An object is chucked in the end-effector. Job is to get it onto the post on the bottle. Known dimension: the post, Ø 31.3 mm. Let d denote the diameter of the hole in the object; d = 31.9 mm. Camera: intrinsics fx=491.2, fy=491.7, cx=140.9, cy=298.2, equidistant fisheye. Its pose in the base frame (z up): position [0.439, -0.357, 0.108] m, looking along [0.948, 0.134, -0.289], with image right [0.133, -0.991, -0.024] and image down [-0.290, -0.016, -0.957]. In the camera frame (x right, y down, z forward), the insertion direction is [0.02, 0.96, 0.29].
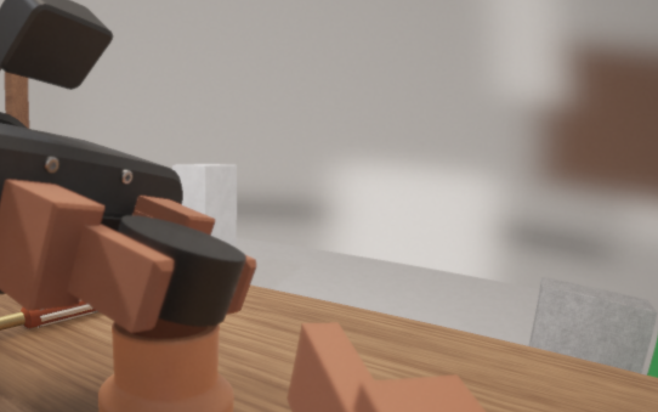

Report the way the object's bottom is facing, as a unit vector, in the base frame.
[0.00, 0.30, -0.95]

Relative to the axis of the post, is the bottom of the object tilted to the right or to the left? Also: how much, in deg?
left, 18°

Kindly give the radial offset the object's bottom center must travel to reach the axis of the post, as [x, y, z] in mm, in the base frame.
[0.0, -0.1, 0.0]

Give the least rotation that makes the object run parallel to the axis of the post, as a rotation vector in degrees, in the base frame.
[-18, 0, 0]

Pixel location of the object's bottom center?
x=165, y=298

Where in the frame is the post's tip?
x=165, y=322

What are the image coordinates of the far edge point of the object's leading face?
x=165, y=280

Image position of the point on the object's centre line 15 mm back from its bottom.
x=180, y=249

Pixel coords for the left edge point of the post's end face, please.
x=114, y=323

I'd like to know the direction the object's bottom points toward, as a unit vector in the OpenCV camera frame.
[-0.28, 0.91, 0.32]

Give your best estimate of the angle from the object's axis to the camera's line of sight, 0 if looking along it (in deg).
72°

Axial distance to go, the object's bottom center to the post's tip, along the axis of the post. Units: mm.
7 mm

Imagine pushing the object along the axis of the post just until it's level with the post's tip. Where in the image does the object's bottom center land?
x=165, y=322

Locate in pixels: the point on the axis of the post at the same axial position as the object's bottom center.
x=165, y=298
